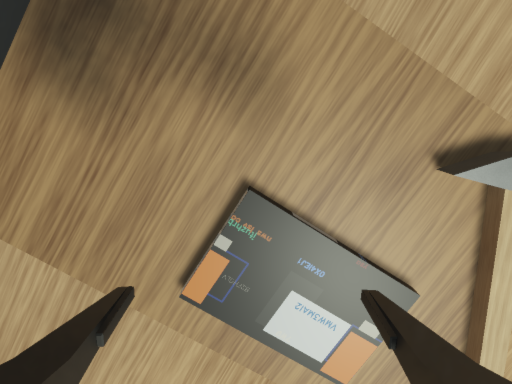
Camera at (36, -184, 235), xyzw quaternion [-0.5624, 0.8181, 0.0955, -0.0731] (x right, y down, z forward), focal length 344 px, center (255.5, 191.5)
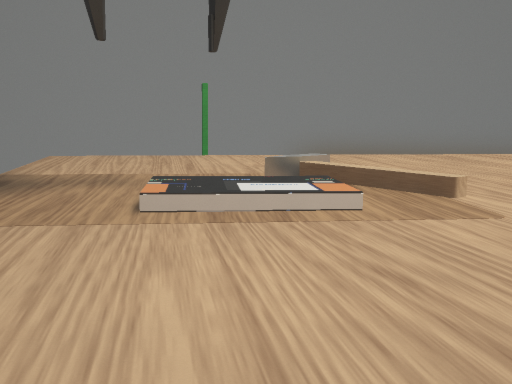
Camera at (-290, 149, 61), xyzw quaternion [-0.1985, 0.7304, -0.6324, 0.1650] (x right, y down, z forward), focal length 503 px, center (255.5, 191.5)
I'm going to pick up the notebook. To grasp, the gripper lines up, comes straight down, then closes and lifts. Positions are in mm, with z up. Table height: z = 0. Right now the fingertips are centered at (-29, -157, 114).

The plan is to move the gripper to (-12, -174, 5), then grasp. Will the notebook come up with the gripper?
No

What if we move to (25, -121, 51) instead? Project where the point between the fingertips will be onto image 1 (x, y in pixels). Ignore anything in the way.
(150, 170)

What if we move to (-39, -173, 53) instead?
(282, 241)

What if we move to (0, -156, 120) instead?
(214, 235)

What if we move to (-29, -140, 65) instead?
(219, 255)

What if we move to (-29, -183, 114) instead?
(310, 271)

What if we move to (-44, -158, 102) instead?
(262, 307)

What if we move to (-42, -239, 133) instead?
(495, 274)

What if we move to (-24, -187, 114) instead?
(316, 256)
